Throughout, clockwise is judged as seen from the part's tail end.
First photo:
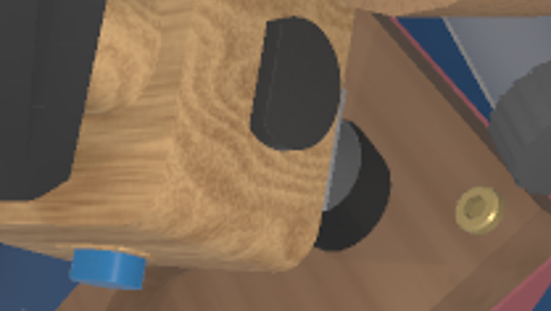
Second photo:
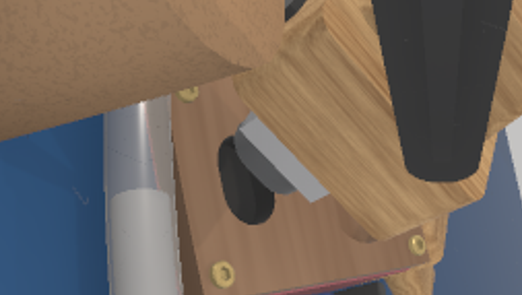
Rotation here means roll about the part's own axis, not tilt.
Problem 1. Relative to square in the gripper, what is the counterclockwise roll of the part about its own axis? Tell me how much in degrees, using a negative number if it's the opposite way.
-23

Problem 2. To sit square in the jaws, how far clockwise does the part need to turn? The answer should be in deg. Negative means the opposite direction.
-23
